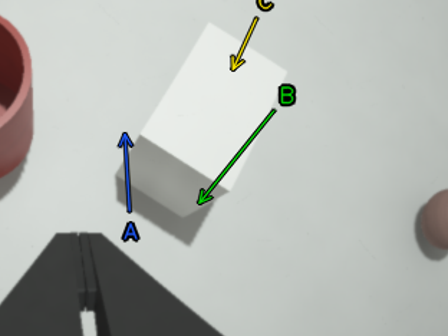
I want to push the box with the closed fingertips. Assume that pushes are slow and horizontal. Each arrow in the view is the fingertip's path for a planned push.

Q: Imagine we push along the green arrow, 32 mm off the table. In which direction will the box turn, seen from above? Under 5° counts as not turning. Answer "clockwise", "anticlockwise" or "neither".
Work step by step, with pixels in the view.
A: The push goes from (274, 110) to (199, 202).
In the view, it goes mostly down.
The center of mass is at (196, 127).
The push's line passes right of the center of mass.
Pushing down, right of the center of mass, turns it clockwise.
Answer: clockwise
